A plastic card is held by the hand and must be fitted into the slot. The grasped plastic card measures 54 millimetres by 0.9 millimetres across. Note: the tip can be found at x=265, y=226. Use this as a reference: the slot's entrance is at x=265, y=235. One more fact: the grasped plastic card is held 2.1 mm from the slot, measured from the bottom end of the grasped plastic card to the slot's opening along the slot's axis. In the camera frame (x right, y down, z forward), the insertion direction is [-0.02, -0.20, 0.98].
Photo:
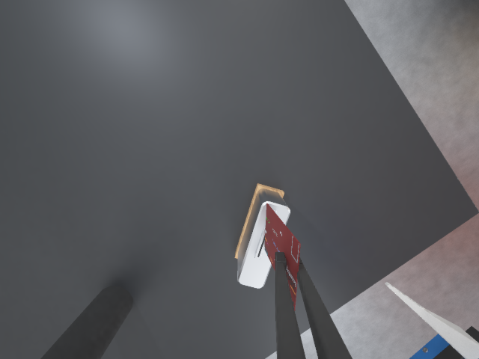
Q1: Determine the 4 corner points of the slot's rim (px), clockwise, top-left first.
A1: x=272, y=212, x=274, y=213, x=259, y=257, x=257, y=256

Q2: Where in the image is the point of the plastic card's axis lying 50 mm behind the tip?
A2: x=280, y=251

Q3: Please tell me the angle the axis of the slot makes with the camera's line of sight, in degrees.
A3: 28 degrees

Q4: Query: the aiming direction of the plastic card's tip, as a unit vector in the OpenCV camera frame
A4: [-0.16, -0.20, 0.97]

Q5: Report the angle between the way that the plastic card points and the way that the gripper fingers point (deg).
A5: 14 degrees

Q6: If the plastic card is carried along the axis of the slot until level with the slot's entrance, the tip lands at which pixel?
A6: x=265, y=225

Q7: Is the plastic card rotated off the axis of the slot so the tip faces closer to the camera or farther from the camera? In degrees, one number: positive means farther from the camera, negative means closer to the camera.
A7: -3

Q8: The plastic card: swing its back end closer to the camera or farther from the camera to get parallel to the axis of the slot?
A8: Closer

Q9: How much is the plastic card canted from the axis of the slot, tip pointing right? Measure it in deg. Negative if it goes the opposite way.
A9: -8

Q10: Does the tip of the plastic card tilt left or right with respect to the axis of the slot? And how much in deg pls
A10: Left, 8 degrees

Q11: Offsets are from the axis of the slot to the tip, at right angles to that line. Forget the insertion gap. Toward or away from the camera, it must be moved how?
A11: Away from the camera

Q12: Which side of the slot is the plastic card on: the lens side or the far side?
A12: the lens side

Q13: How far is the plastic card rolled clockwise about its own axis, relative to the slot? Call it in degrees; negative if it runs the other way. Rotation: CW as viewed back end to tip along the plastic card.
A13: -15

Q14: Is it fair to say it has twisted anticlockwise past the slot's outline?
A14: Yes
